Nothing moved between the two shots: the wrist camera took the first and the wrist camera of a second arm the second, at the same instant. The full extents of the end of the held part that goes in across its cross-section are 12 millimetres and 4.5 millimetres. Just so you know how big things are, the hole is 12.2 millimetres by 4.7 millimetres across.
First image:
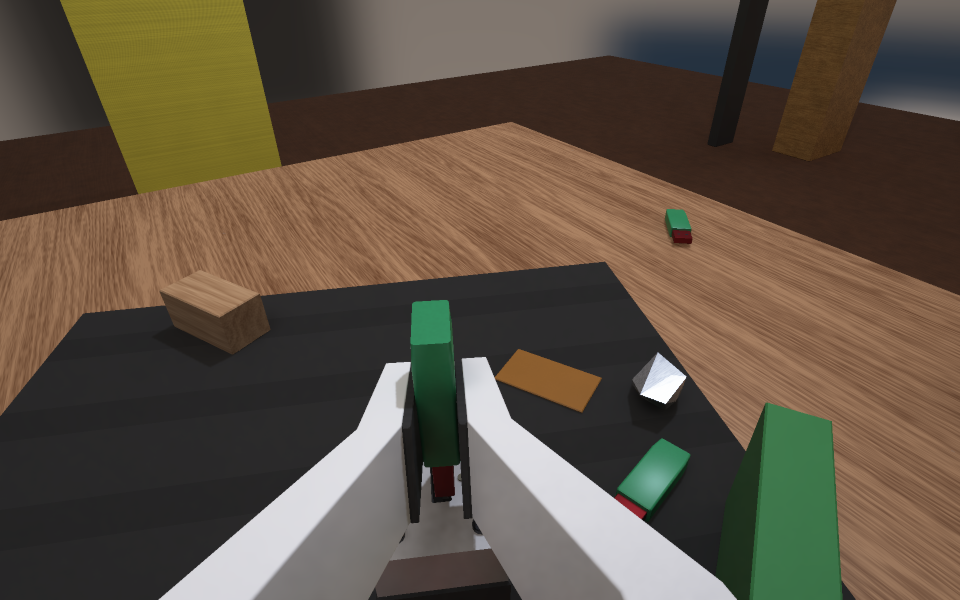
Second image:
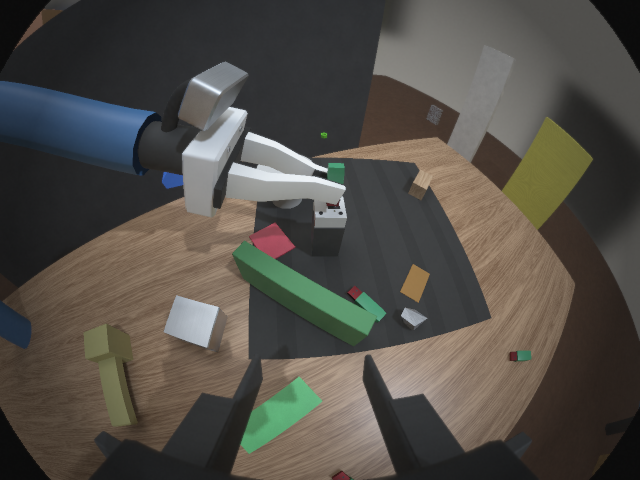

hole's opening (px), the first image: (440, 480)
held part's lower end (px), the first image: (444, 474)
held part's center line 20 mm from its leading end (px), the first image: (439, 416)
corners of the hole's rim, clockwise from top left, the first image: (429, 460), (448, 458), (452, 501), (431, 503)
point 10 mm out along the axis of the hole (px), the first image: (437, 452)
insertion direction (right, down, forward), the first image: [0.02, 0.83, 0.56]
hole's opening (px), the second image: (333, 207)
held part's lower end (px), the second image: (332, 204)
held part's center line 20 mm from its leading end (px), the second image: (334, 188)
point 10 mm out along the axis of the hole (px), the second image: (335, 200)
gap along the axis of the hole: 4.7 mm
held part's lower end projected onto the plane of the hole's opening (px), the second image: (331, 208)
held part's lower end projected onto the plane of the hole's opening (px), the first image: (445, 487)
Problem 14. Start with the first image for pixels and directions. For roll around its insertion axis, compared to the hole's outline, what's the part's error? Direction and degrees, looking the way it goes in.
Clockwise 2°
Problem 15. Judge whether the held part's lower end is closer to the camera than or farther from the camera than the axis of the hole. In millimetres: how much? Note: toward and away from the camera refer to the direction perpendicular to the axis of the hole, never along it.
2.2 mm closer
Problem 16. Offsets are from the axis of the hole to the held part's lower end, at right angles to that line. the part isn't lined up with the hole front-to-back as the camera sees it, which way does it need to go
back, away from the camera
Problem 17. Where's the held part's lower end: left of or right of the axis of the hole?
right
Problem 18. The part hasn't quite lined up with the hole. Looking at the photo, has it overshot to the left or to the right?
It has overshot to the right.
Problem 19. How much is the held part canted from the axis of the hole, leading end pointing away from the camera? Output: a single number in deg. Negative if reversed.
2
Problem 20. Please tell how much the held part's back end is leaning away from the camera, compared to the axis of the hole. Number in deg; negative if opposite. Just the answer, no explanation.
-2
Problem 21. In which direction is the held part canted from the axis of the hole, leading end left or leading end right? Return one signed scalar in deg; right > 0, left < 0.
0
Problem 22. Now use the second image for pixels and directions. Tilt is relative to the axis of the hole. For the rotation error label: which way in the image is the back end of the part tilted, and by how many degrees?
Left, 2°
